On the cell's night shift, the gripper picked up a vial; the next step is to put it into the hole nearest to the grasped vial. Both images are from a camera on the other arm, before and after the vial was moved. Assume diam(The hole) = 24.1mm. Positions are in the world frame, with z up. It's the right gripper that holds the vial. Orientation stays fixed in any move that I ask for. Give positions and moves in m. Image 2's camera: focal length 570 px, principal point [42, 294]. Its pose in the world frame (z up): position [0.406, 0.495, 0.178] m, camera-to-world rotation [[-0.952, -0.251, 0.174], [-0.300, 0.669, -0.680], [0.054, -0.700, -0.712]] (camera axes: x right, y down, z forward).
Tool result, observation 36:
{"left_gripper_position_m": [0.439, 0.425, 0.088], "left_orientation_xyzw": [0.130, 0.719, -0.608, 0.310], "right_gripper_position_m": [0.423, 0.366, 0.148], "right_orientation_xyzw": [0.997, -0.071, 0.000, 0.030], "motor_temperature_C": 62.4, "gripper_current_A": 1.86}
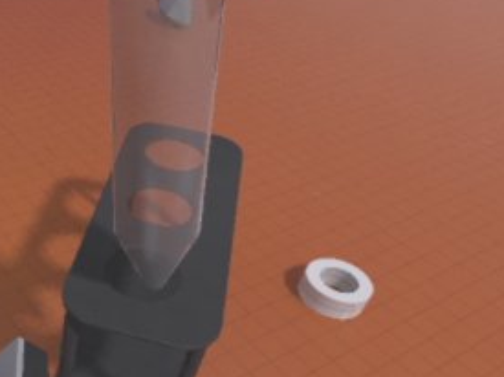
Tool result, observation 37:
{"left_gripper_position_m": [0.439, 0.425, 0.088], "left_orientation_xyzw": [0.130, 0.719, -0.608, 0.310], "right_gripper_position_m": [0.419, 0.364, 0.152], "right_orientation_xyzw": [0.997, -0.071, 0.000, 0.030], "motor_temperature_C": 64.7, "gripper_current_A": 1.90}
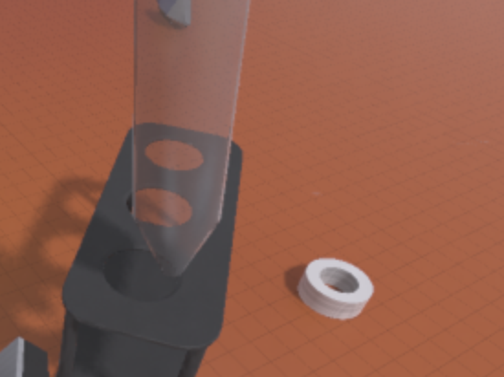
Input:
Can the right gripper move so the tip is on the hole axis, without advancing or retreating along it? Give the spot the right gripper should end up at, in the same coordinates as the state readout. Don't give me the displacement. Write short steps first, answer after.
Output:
Now at [0.419, 0.364, 0.152]
Move by [0.009, -0.006, 0.000]
x: 0.419 + 0.009 = 0.428
y: 0.364 - 0.006 = 0.358
z: 0.152 + 0.000 = 0.152
=> [0.428, 0.358, 0.152]
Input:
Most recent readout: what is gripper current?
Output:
1.90 A
